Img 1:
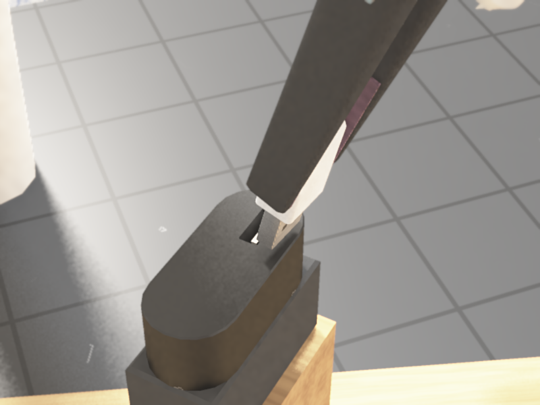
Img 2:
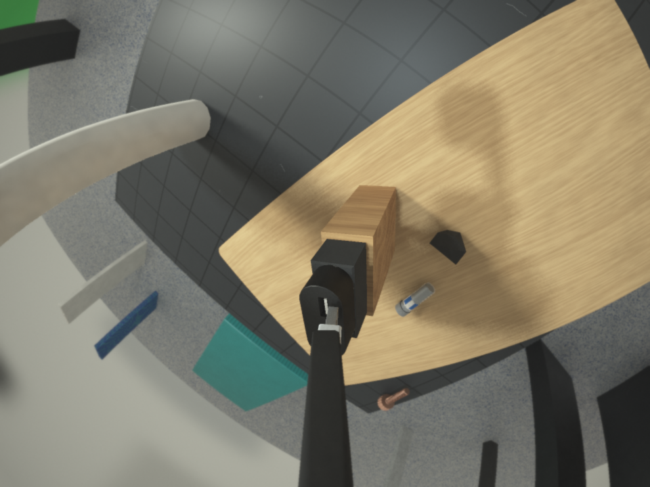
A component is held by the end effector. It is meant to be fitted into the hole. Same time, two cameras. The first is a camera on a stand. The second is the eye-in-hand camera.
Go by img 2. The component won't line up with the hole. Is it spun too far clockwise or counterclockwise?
It's spun 5° too far clockwise.

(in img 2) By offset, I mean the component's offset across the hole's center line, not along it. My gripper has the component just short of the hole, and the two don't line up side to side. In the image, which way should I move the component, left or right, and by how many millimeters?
Left, 5.6 mm

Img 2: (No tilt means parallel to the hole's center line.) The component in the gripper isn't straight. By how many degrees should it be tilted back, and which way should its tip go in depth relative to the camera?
5°, tip toward the camera

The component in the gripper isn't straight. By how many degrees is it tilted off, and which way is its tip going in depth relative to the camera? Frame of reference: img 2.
5°, tip away from the camera

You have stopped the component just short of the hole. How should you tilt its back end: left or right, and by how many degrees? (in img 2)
Left, 13°

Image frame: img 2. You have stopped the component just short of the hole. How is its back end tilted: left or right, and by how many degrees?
Right, 13°

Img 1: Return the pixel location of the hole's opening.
[260, 225]

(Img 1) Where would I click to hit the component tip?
[277, 230]

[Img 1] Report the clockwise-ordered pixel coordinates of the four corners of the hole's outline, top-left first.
[264, 206], [282, 213], [256, 245], [238, 238]

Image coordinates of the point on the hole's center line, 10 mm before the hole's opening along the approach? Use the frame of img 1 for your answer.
[260, 193]

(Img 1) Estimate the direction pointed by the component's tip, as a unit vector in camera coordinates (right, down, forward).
[-0.20, 0.63, 0.75]

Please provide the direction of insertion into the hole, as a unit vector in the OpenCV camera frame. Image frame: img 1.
[-0.01, 0.74, 0.67]

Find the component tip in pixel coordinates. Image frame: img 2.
[333, 315]

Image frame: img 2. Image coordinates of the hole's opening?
[323, 307]

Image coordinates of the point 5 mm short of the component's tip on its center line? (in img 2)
[332, 323]

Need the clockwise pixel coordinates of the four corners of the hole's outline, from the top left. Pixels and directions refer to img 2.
[317, 296], [327, 298], [329, 318], [320, 316]

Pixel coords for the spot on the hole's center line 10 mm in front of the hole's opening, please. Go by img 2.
[315, 322]

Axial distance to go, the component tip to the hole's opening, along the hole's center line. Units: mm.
2.5 mm

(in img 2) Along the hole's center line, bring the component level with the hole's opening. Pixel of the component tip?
[335, 312]

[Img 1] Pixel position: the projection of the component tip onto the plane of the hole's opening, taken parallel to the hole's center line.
[277, 237]

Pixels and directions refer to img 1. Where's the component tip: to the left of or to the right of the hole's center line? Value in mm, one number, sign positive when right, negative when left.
4.0

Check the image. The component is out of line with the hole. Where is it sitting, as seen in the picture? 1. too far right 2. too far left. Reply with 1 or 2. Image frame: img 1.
1
